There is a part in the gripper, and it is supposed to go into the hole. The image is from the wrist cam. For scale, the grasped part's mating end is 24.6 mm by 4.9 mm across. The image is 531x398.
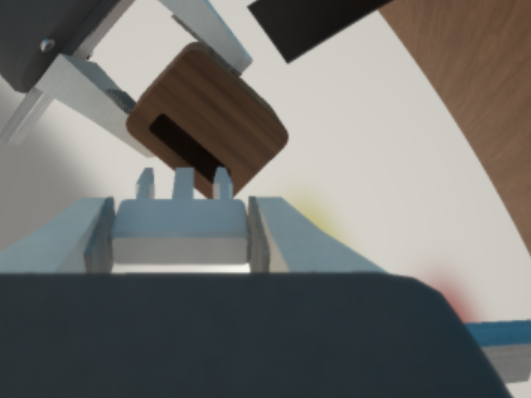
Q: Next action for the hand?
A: Twist the part 42° clockwise, as seen from its back end. Move the part 1.1 mm to the right and 6.3 mm nearer to the camera. Then push it straight in.

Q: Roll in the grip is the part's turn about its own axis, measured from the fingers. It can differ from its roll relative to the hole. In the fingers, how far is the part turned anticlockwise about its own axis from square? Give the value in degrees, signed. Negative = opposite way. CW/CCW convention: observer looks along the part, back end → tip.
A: 0
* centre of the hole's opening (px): [190, 151]
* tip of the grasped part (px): [184, 175]
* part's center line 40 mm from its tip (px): [180, 243]
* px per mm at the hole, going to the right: 3.7
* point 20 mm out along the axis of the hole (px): [189, 174]
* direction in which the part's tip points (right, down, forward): [-0.02, -0.51, 0.86]
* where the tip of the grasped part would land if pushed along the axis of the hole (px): [185, 172]
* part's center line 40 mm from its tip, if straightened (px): [179, 240]
